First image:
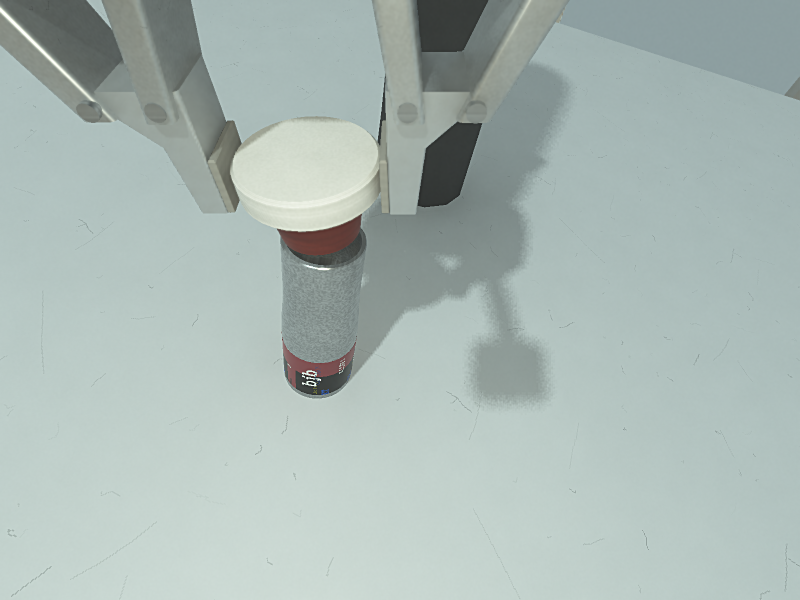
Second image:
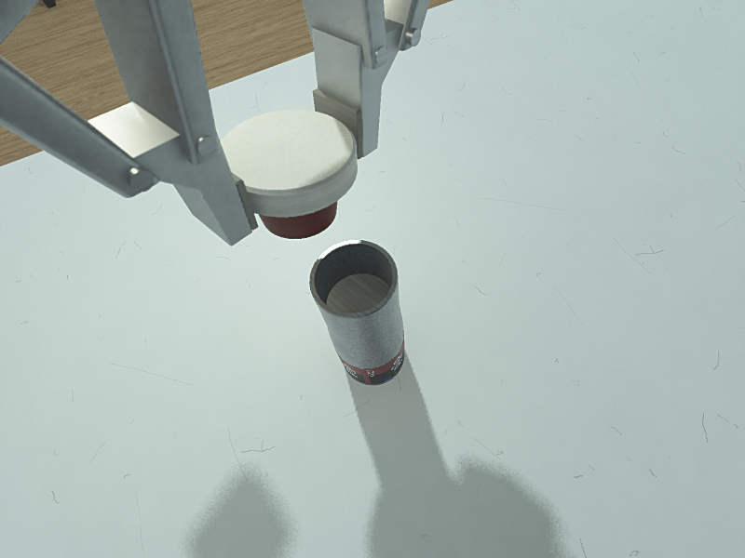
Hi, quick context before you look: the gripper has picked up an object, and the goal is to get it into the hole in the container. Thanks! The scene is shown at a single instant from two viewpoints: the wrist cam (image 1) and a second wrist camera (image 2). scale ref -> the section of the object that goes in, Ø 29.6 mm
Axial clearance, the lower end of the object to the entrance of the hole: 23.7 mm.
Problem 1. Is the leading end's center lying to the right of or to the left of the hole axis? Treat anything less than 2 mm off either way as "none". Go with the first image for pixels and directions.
none
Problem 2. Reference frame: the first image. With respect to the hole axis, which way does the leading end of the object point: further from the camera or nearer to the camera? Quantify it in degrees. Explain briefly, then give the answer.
If it were straight, the object would be seen about 50° from end-on
It's seen about 48° from end-on
Its top leans 50 - 48 = 2° nearer to the camera, so its leading end points further from the camera
Answer: 2° further
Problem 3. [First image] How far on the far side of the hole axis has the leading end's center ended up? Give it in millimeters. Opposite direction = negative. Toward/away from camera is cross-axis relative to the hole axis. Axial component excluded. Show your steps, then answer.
The first image: leading end at (320, 226), hole at (324, 238)
The second image: leading end at (299, 211), hole at (353, 276)
Let g be the gap along the axis, d the offset away from the first image's camera, and s the offset to the right in the first image
s ≈ -1.4 mm
In the first image it looks 3.7 mm out along the axis: 0.74 g + 0.67 d = 3.7
In the second image it looks 26.2 mm out along the axis: 0.48 g - 0.67 d - 0.56 s = 26.2
Solving: g = 23.9 mm, d = -20.8 mm
Answer: -20.8
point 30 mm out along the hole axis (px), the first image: (327, 172)
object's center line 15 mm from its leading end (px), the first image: (313, 188)
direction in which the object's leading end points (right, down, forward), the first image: [0.01, 0.61, 0.79]
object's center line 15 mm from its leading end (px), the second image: (292, 176)
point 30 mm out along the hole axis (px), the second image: (341, 231)
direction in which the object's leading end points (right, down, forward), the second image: [0.01, 0.61, 0.79]
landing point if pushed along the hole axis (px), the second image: (313, 248)
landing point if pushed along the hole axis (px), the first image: (318, 276)
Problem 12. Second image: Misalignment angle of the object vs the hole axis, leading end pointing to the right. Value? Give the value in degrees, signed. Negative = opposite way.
-7
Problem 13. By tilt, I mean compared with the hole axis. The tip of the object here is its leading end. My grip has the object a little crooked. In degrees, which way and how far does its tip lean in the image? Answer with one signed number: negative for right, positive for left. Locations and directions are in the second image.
7°
